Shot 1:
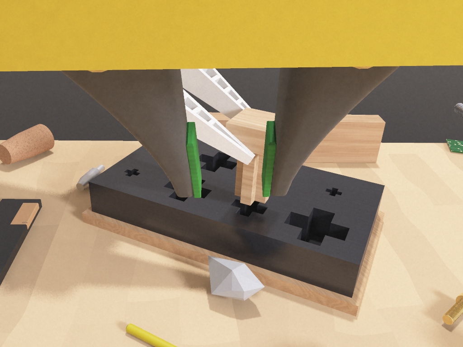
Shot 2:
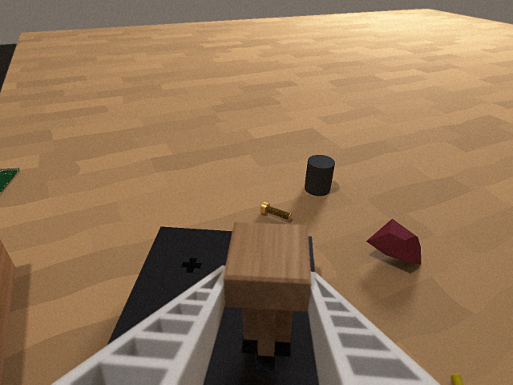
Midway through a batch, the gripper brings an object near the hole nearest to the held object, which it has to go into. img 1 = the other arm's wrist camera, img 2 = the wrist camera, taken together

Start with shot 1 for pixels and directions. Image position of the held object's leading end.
(251, 196)

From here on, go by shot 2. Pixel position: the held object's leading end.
(267, 333)

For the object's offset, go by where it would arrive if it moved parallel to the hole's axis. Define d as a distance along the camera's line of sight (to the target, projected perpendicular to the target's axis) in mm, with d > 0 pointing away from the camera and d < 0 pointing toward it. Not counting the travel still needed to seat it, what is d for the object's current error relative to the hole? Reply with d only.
1.2

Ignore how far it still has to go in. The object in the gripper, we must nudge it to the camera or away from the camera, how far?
To the camera, 1.2 mm.

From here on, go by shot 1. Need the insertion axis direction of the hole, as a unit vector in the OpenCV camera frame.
[-0.05, 0.87, 0.49]

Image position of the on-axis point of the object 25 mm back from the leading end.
(255, 160)

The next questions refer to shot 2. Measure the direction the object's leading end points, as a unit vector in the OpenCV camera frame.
[0.01, 0.81, 0.58]

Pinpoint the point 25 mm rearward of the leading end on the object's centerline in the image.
(267, 296)

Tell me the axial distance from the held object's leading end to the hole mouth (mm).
7.2 mm

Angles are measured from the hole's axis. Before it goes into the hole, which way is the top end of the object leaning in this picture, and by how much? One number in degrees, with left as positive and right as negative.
2°

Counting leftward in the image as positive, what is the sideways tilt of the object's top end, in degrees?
2°

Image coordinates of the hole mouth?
(266, 345)

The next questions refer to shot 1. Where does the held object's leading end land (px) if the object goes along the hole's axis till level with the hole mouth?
(250, 206)

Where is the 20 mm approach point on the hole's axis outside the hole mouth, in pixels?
(251, 178)

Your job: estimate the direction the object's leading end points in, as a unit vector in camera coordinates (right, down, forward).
[-0.06, 0.88, 0.47]

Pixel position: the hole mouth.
(248, 206)

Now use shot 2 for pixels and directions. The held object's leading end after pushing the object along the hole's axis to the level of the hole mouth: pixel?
(266, 343)
